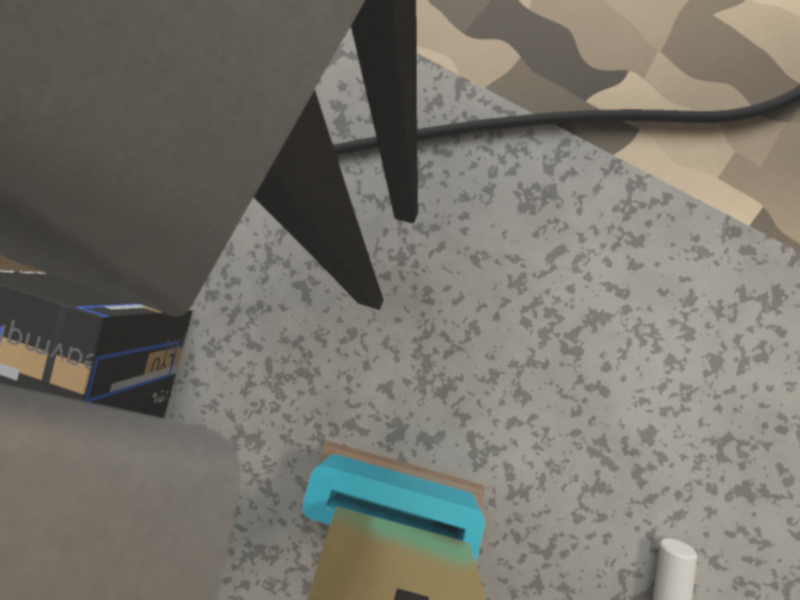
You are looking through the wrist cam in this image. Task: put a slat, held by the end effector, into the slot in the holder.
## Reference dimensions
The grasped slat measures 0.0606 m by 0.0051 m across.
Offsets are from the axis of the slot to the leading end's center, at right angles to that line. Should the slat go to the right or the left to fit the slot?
It should go to the left.
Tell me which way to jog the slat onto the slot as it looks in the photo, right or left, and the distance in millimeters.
Left, 3.5 millimeters
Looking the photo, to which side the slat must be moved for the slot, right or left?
Left
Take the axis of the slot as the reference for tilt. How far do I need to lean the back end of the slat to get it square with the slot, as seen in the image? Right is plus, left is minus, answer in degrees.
-4.5°
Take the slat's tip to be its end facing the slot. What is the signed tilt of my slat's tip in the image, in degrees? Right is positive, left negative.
-4.5°
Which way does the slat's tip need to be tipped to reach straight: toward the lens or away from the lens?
Away from the lens, by 9.7°.
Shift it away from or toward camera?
Toward
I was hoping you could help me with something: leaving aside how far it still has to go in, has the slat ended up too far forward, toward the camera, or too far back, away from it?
back
